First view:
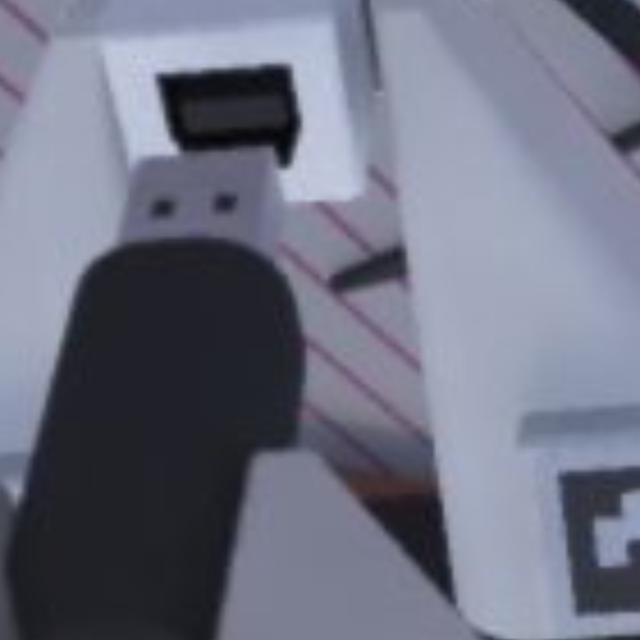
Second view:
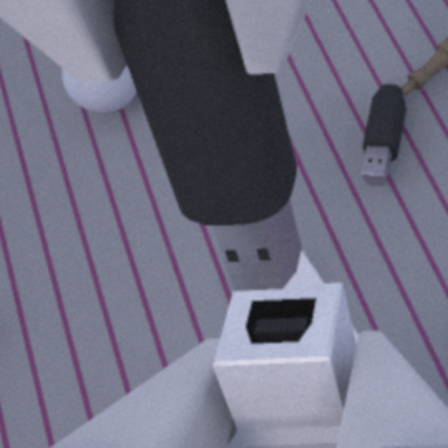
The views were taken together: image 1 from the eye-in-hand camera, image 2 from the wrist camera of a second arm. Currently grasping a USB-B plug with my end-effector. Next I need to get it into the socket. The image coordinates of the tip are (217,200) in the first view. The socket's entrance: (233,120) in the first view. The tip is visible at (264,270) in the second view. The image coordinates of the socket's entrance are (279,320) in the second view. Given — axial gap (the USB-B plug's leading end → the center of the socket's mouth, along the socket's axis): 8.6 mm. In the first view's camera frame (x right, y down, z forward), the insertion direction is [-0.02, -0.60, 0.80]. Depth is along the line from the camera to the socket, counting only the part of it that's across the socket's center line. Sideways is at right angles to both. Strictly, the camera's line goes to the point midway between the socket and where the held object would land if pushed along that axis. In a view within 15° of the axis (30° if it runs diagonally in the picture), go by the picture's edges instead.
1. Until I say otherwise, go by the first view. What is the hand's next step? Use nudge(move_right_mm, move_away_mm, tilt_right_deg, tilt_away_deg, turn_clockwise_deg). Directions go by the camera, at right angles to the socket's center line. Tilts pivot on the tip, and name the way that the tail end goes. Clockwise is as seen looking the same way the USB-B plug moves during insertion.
nudge(0.0, 0.0, 0, 0, 0)
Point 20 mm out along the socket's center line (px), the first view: (194,319)
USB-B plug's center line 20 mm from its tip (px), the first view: (174,418)
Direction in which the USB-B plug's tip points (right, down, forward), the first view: [-0.02, -0.60, 0.80]
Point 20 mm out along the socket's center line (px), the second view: (241,194)
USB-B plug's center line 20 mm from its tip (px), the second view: (222,129)
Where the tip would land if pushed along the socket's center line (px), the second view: (279,320)
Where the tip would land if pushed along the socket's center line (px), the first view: (233,120)
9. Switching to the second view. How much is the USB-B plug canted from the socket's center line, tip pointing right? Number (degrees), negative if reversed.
0
